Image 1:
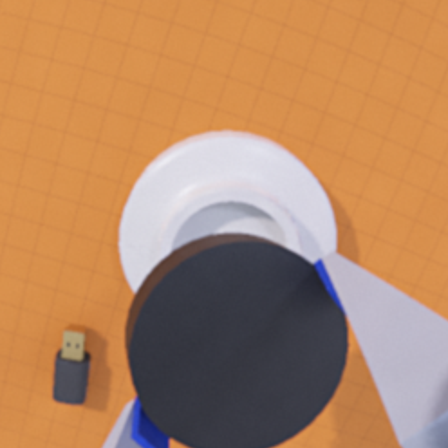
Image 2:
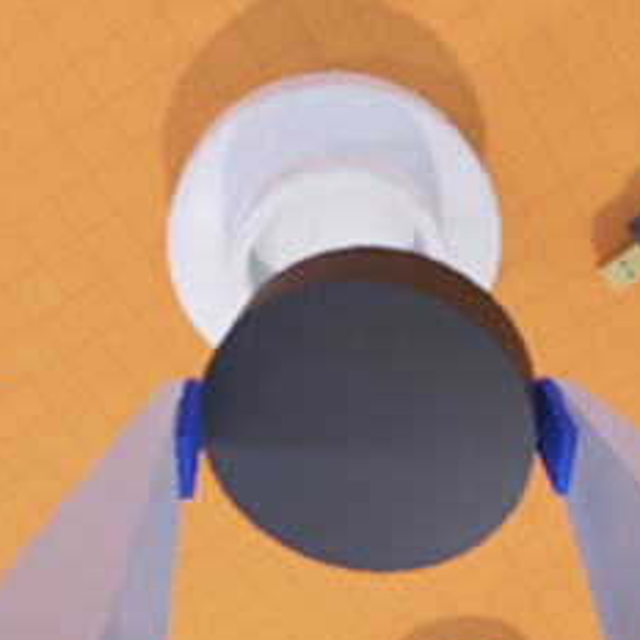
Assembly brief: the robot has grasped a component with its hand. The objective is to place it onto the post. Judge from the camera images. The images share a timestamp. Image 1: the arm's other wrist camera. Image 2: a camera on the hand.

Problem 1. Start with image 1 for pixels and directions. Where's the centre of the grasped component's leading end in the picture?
x=229, y=335
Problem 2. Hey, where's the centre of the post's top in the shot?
x=230, y=259
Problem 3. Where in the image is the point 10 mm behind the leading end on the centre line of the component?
x=238, y=348
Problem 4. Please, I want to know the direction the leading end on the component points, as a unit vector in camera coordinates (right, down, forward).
[-0.16, -0.33, 0.93]
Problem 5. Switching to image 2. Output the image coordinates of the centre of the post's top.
x=338, y=274
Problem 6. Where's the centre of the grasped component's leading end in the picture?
x=377, y=393
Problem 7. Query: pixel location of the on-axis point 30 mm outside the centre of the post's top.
x=346, y=338
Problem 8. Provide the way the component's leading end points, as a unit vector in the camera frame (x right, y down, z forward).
[0.24, -0.51, 0.83]
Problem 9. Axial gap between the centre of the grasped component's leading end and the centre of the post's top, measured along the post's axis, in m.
0.051 m
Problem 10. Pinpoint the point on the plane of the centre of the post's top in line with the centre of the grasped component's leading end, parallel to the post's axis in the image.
x=356, y=273
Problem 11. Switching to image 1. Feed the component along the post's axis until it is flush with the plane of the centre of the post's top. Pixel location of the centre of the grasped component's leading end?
x=222, y=267
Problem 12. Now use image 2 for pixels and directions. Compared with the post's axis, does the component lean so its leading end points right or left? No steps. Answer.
right
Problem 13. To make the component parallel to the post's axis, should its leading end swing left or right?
left
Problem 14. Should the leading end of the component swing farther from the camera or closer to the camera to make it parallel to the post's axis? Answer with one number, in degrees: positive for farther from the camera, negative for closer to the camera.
-3
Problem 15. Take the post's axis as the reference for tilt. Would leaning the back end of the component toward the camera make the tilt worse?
Yes
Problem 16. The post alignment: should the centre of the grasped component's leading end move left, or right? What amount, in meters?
left, 0.004 m
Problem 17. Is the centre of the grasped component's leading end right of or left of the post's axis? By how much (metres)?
right, 0.004 m
